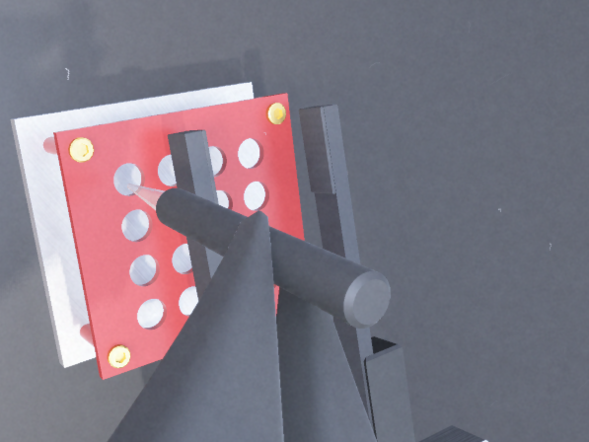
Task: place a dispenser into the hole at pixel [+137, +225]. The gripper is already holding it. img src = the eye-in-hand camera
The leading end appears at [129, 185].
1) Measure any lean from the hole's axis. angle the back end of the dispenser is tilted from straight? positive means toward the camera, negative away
-2°
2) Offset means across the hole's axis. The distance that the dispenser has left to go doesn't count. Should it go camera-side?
No.
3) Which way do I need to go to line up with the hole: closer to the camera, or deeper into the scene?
Deeper into the scene.
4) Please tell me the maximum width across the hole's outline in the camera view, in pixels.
33 px
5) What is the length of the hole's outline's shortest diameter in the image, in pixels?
30 px
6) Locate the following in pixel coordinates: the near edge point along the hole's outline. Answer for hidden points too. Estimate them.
[122, 221]
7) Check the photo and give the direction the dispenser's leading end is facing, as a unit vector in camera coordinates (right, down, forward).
[-0.53, -0.22, 0.82]
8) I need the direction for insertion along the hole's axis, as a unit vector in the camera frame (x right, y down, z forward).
[-0.53, -0.13, 0.84]
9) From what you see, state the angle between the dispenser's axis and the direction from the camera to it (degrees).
24 degrees
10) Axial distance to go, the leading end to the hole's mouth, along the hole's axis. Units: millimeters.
11.5 mm
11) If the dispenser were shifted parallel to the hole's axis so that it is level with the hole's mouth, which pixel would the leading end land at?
[113, 182]
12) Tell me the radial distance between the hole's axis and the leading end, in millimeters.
14.3 mm
